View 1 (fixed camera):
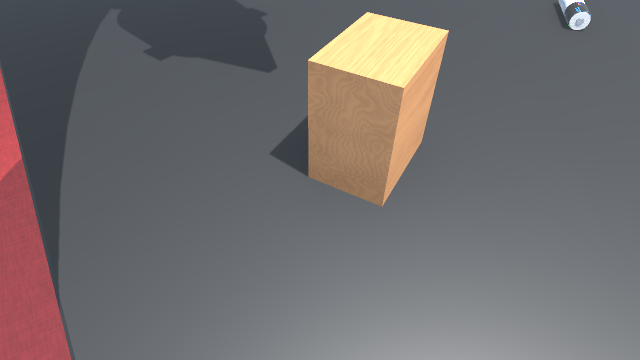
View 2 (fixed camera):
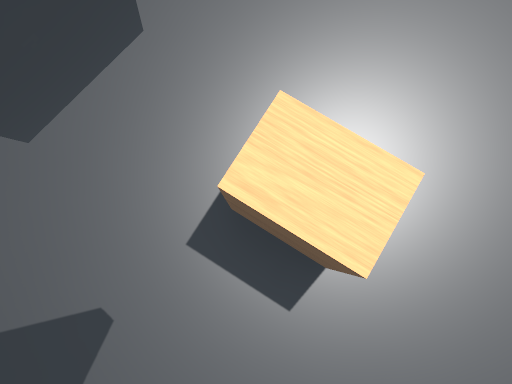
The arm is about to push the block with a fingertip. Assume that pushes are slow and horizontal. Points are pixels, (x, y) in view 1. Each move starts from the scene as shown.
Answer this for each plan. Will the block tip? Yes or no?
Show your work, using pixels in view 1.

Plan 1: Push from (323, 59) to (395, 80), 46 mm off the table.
Center of mass: (374, 108)
The push is 46 mm up, and the edge of the base is 30 mm past the center of mass.
Tipping takes table friction over about 0.7, and most tables have less.
Answer: No

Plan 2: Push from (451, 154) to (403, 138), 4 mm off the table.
Center of mass: (374, 108)
The push is 4 mm up, and the edge of the base is 30 mm past the center of mass.
Tipping takes table friction over about 7.5, and most tables have less.
Answer: No
